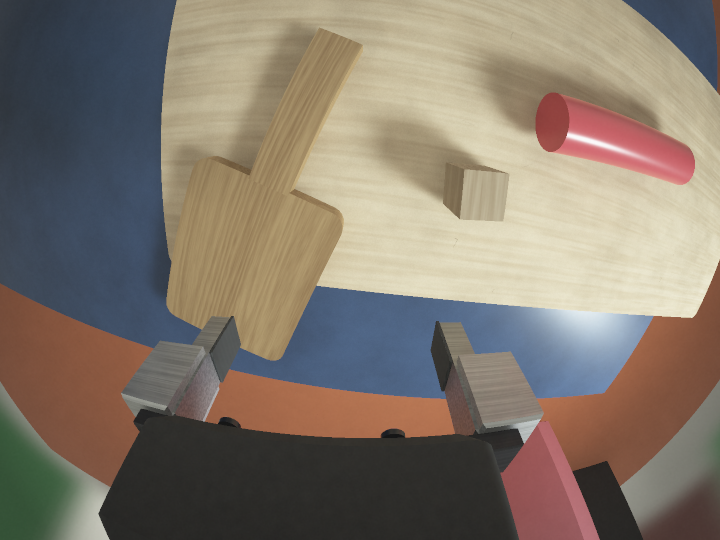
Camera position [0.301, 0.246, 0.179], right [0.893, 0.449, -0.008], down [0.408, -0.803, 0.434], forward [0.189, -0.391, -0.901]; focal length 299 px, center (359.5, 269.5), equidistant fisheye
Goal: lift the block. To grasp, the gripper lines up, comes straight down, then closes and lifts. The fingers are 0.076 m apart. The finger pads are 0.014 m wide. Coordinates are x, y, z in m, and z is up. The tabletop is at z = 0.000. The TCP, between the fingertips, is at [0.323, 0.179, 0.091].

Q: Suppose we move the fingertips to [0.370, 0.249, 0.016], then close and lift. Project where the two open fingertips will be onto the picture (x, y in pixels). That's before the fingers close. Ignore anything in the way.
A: [407, 187] and [527, 197]

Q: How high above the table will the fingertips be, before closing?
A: 0.016 m

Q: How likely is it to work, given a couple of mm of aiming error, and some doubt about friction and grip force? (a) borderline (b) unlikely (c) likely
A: c
